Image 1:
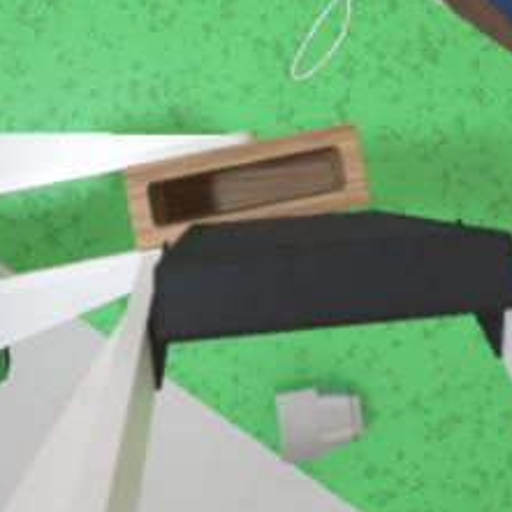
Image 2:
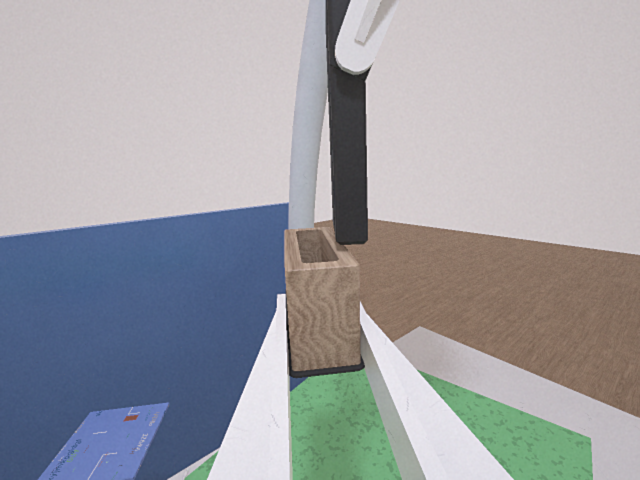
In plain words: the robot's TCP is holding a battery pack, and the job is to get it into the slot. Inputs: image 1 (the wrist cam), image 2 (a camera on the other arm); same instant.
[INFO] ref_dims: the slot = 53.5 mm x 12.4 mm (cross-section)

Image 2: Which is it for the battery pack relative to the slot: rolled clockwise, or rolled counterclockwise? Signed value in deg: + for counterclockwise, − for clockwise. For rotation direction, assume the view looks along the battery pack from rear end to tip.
-8
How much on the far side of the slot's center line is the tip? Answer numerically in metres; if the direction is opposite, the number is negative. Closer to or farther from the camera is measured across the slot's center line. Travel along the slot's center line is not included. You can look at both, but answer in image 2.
0.0097
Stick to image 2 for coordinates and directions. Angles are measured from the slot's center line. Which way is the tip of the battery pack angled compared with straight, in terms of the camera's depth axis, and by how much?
Toward the camera, 3°
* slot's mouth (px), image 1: [247, 185]
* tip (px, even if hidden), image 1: [286, 238]
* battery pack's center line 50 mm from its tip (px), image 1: [308, 256]
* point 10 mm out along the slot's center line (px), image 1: [247, 186]
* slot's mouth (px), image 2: [313, 242]
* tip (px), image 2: [347, 233]
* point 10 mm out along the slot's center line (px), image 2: [312, 218]
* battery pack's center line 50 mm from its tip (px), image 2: [343, 111]
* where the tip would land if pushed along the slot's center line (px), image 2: [347, 236]
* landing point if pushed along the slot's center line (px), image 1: [286, 237]
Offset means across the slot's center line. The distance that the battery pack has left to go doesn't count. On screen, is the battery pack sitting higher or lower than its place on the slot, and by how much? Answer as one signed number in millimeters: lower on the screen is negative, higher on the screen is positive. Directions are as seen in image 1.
-13.9 mm
